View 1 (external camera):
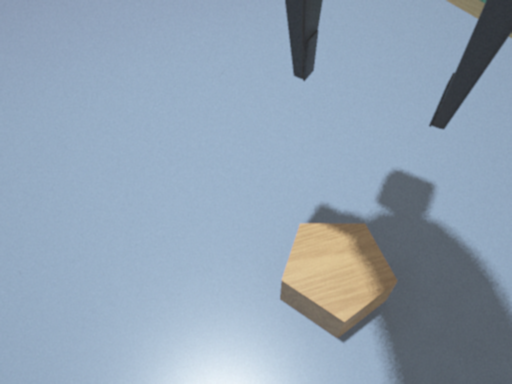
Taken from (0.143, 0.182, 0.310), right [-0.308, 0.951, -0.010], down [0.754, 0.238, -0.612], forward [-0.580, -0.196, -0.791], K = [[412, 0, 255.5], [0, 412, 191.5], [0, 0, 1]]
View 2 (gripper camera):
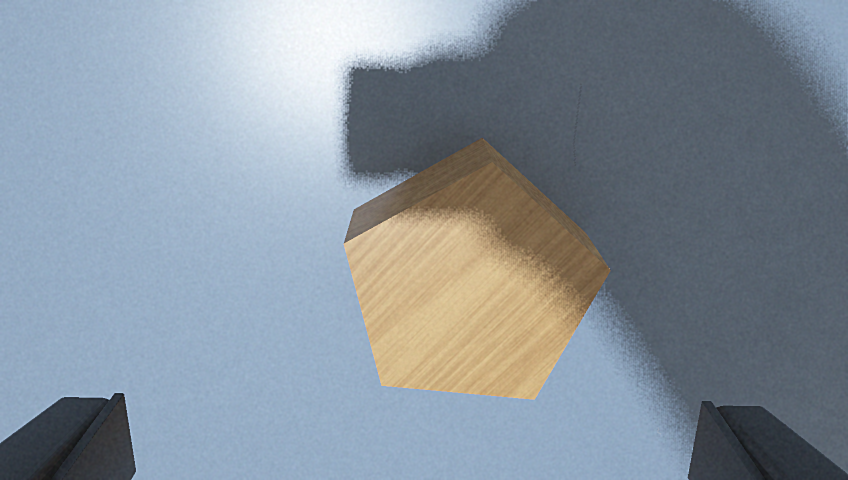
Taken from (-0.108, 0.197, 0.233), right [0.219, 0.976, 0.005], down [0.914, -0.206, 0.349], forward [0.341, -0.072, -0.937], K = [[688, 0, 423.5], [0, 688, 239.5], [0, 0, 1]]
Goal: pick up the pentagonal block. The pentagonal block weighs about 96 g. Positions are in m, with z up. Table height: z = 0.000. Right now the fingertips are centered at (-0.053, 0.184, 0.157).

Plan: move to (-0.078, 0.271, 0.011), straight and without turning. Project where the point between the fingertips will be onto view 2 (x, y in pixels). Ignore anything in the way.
(674, 29)

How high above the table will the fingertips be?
0.011 m

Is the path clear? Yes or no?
Yes
